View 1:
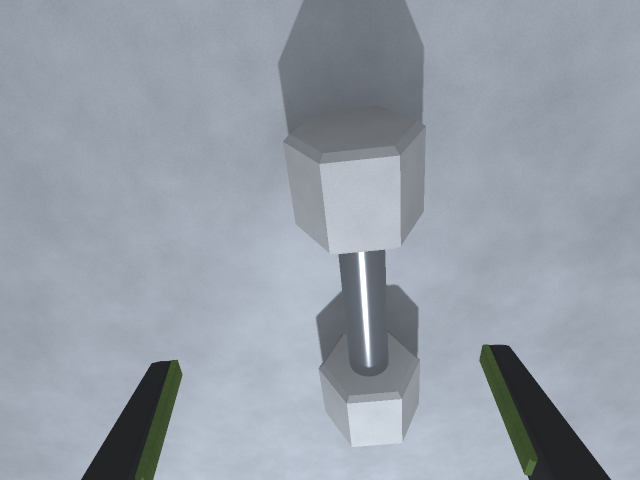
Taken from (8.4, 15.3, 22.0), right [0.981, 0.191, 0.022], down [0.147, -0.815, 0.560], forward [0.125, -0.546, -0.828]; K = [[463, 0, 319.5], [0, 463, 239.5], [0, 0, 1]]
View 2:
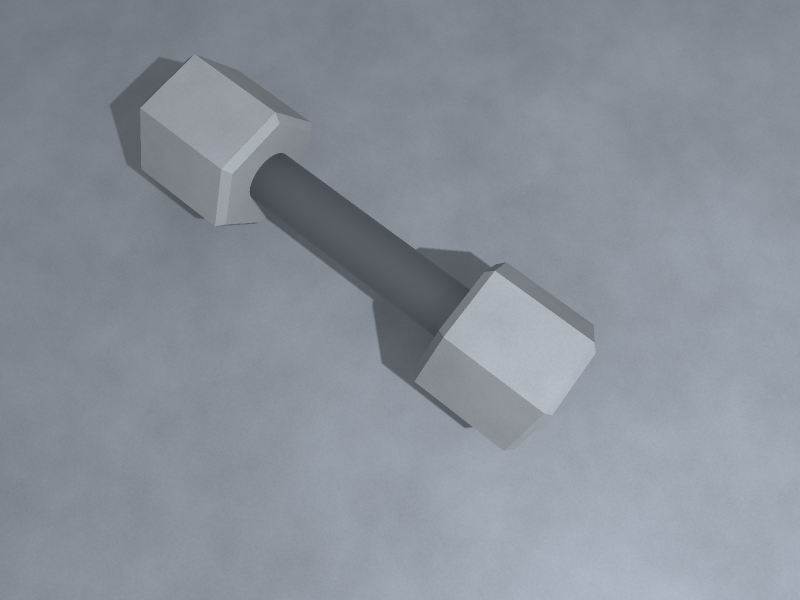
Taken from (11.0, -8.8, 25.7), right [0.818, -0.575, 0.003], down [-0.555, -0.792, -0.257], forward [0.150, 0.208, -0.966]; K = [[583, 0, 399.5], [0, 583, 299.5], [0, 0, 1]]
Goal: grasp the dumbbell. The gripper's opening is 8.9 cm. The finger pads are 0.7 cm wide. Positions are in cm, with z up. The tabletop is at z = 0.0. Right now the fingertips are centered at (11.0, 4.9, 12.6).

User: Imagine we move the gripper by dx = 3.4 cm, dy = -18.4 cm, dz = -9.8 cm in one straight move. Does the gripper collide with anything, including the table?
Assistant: Yes.

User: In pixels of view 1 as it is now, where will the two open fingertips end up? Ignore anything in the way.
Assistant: (254, 437) and (382, 431)

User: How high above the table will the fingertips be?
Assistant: 2.8 cm
